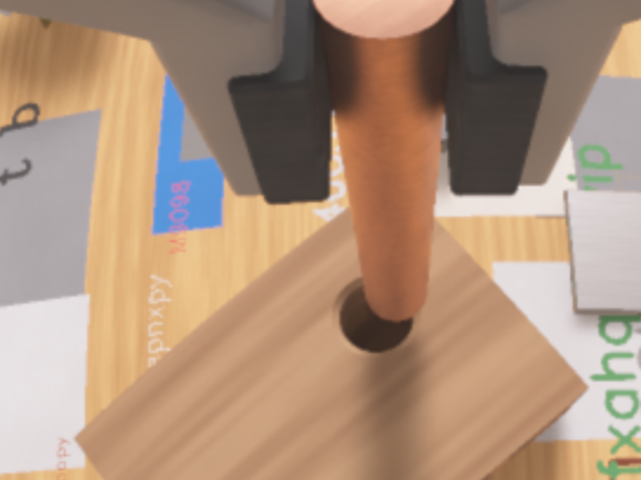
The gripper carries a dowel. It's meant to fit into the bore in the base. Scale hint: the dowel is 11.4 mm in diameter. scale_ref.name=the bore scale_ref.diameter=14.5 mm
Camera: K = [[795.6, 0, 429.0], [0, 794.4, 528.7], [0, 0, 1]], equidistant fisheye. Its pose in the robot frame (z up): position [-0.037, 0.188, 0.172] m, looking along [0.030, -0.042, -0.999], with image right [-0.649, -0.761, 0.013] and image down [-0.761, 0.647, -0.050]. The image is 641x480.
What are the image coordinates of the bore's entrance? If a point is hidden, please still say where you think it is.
[376, 315]
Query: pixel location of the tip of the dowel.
[396, 291]
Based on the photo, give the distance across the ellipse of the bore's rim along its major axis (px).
75 px
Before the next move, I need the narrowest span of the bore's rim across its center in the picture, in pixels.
70 px
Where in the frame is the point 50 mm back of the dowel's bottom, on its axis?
[391, 176]
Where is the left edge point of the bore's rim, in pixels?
[338, 320]
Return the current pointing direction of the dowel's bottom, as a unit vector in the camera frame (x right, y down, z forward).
[-0.03, 0.00, 1.00]
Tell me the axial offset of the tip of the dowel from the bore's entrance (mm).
7 mm
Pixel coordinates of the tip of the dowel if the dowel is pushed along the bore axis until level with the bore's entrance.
[397, 304]
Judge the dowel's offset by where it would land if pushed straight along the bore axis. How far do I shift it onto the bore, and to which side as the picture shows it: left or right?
4 mm to the left
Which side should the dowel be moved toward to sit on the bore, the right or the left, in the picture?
left
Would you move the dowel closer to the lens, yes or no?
Yes
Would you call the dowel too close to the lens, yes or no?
No
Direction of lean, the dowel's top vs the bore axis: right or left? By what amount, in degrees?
0 degrees
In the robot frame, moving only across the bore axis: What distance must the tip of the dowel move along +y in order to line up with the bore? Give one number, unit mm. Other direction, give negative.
5
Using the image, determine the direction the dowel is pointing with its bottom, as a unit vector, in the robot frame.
[0.05, -0.02, -1.00]
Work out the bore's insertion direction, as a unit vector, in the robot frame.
[0.00, 0.00, -1.00]
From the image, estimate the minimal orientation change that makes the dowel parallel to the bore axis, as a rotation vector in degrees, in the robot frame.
[1, 3, 0]
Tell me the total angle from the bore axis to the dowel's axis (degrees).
3 degrees
